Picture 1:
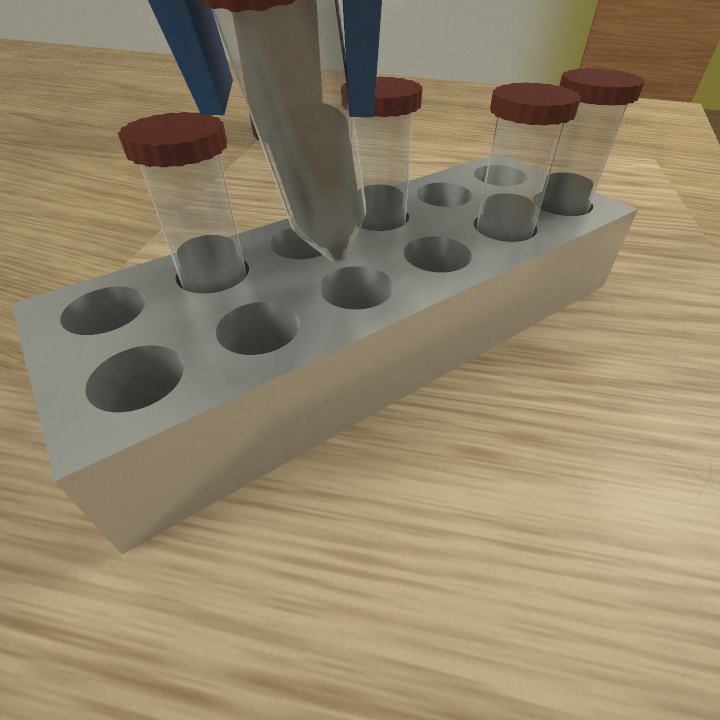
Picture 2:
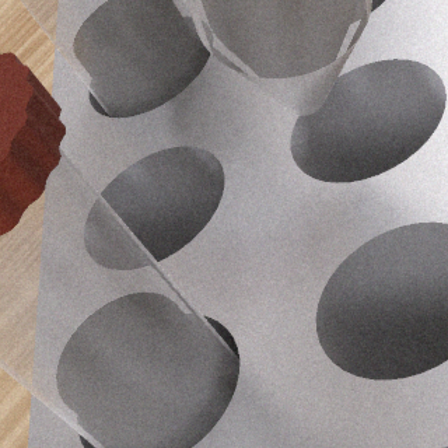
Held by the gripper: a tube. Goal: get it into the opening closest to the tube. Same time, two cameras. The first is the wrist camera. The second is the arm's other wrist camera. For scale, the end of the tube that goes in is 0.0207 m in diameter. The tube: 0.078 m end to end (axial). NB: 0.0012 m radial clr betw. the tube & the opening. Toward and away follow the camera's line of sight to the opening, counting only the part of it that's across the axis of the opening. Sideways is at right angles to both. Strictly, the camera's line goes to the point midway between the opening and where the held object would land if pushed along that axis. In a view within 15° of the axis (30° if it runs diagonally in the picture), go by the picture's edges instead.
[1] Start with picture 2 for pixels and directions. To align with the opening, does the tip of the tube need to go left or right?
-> Right

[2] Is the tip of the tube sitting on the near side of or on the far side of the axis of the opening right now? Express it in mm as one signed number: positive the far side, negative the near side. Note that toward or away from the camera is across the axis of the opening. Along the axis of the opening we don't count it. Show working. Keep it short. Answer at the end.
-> Picture 2: tip at (304, 98), opening at (366, 119)
Picture 1: tip at (338, 256), opening at (356, 286)
Let g be the gap along the axis, d the offset away from picture 2's camera, and s the offset to the right in picture 2
s ≈ -6.1 mm
In picture 2 it looks 6.0 mm out along the axis: 0.79 g + 0.62 d + 0.02 s = 6.0
In picture 1 it looks -5.3 mm across the axis (right is positive): 0.71 d + 0.71 s = -5.3
Solving: g = 8.8 mm, d = -1.4 mm
Final answer: -1.4

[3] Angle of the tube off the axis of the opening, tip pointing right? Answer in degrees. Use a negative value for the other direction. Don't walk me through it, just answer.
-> -10

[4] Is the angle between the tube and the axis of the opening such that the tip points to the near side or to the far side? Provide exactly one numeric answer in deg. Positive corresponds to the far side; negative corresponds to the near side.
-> 20

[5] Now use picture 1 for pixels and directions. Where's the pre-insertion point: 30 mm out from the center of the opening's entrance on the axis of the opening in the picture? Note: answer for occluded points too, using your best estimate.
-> (354, 191)

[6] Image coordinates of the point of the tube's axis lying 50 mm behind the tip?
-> (299, 100)

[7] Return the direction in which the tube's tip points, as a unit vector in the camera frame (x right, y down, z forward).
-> [0.10, 0.40, 0.91]

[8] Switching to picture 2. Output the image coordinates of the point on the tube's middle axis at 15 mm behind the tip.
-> (287, 23)

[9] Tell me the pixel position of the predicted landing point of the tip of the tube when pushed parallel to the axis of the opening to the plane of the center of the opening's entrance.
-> (331, 146)

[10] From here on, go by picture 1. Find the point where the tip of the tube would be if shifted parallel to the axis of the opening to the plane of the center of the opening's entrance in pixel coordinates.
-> (339, 280)
